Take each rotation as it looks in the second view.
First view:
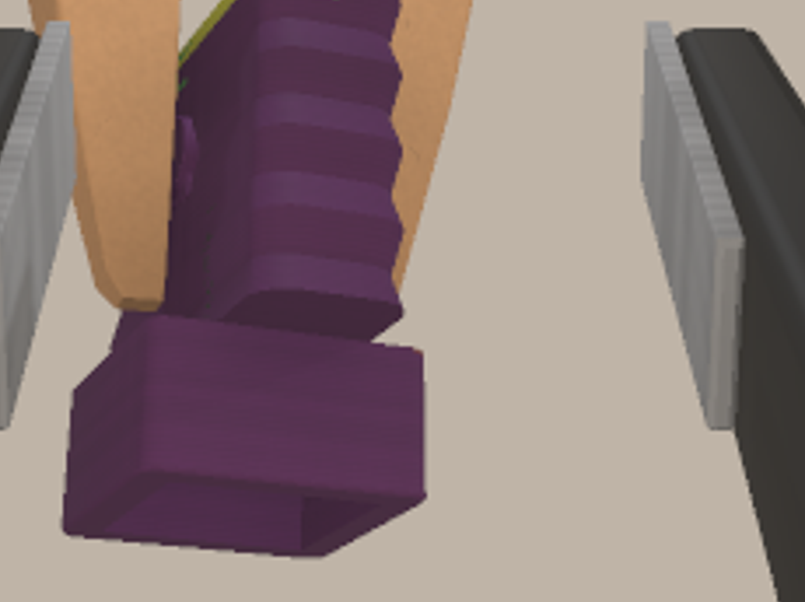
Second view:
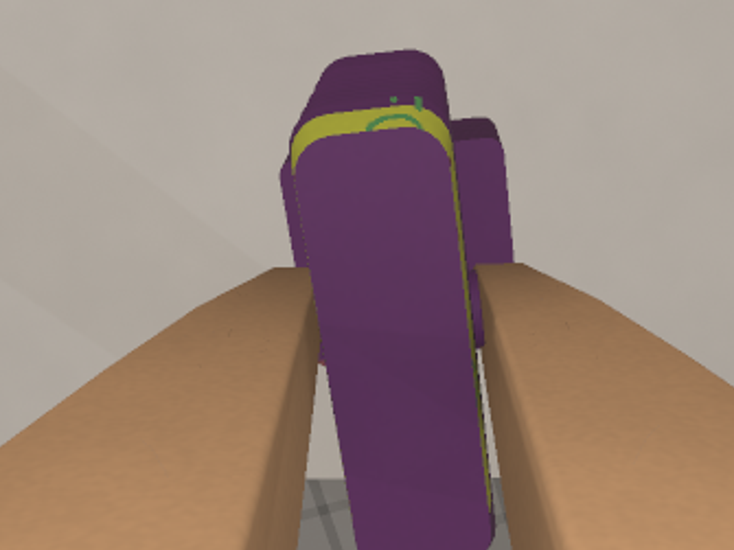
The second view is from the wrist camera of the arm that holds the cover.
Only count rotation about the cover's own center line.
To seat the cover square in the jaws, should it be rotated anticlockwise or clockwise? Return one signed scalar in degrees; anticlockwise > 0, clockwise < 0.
-6
